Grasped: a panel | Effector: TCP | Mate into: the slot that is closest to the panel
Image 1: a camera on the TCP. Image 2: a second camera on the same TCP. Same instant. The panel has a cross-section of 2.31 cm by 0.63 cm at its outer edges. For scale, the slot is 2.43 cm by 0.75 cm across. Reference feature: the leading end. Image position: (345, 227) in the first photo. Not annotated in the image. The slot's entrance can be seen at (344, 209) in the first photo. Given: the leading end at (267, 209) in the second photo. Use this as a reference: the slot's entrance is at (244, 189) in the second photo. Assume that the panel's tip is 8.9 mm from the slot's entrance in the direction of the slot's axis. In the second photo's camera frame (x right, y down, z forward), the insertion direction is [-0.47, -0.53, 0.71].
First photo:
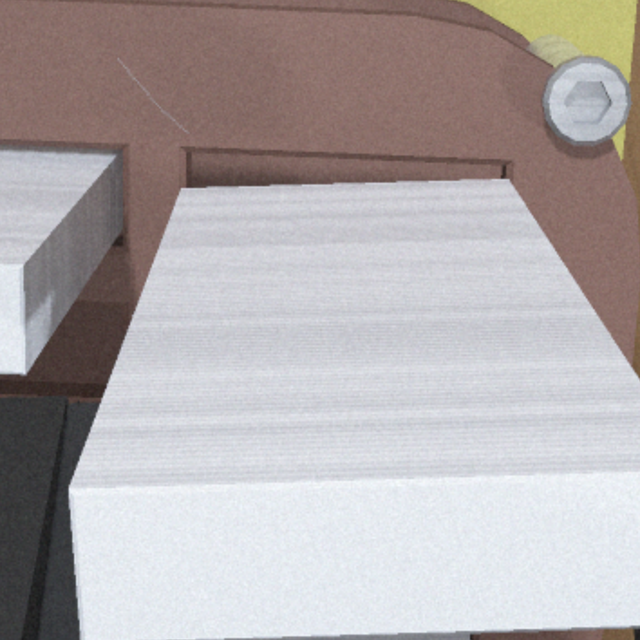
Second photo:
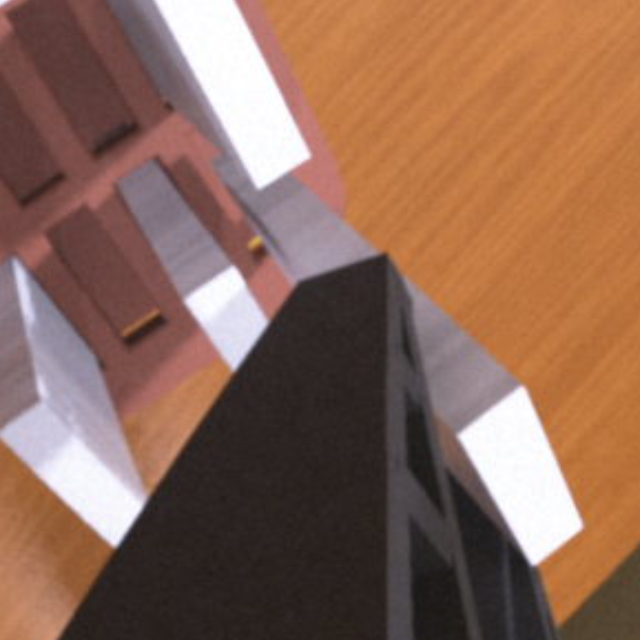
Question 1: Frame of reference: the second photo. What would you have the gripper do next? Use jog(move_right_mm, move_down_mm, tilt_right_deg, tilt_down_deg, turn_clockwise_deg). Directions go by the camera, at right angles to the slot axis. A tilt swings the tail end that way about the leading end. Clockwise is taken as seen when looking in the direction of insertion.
jog(-0.4, 0.0, -1, -2, 4)
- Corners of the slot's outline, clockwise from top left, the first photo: (185, 153), (507, 166), (500, 263), (184, 250)
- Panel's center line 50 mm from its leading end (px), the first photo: (373, 455)
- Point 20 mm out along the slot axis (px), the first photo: (341, 266)
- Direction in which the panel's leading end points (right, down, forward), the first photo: [-0.02, -0.33, 0.94]
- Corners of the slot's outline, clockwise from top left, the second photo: (185, 138), (230, 110), (297, 237), (258, 262)
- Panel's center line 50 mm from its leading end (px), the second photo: (455, 409)
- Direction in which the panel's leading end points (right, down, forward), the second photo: [-0.48, -0.55, 0.68]
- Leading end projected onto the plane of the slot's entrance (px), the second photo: (247, 189)
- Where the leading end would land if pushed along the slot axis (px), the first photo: (346, 204)
